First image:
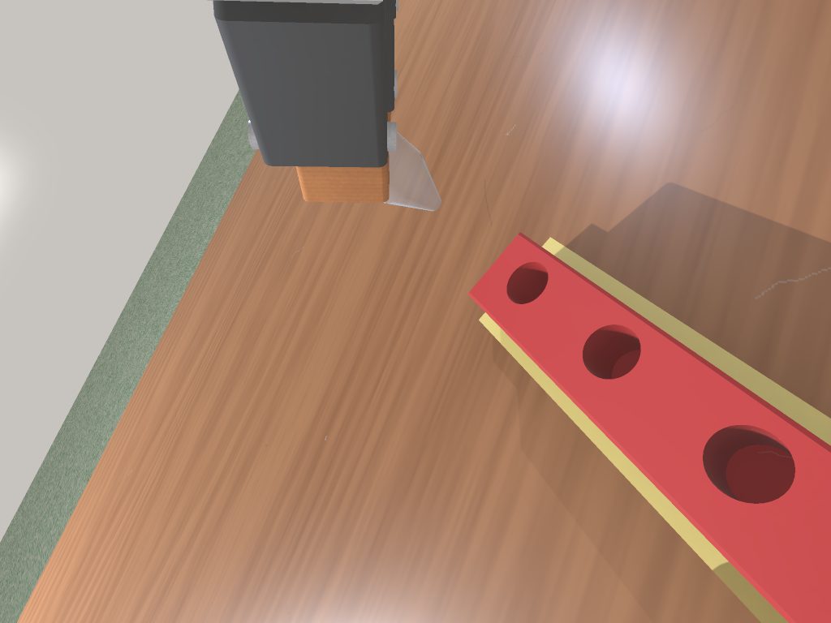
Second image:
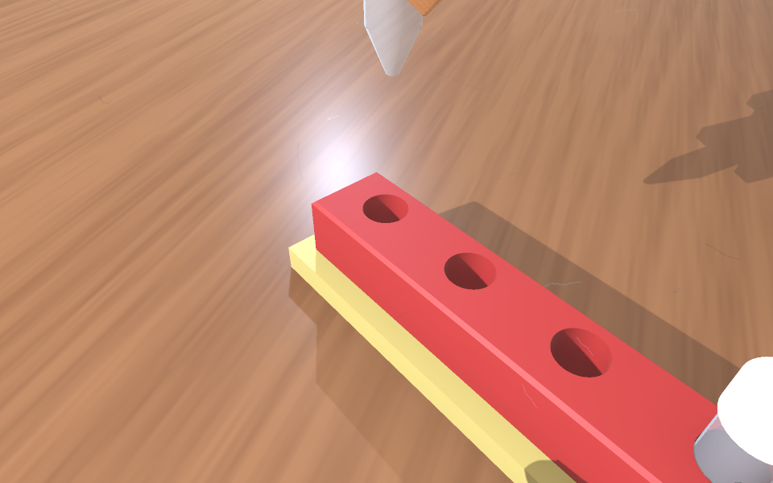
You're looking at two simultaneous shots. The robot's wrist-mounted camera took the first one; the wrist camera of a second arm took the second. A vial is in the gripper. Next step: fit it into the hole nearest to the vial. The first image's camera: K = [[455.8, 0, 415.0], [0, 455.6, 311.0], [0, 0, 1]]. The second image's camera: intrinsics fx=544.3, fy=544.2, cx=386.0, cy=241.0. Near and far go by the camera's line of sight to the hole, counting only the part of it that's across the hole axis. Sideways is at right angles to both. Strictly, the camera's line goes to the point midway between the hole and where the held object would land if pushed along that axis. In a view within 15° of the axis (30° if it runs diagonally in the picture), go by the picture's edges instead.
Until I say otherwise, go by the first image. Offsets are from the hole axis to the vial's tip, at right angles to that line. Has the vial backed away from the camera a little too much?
No
